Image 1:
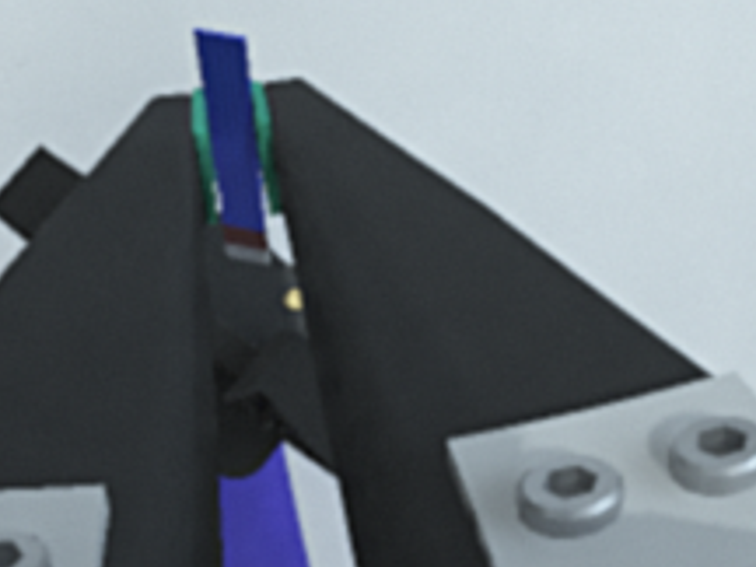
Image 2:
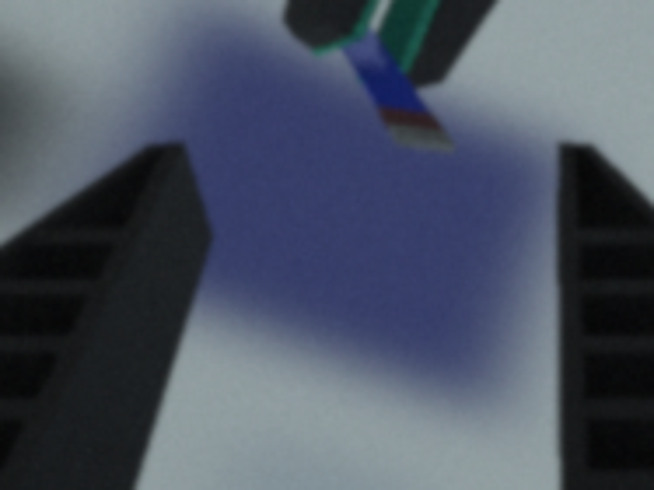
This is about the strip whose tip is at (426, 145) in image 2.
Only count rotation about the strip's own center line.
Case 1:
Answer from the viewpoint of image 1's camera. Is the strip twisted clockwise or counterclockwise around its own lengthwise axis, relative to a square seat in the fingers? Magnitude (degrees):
23 degrees clockwise
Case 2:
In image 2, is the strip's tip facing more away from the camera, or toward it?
toward
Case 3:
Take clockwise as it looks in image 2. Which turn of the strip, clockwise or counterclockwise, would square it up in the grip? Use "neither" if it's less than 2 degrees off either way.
clockwise
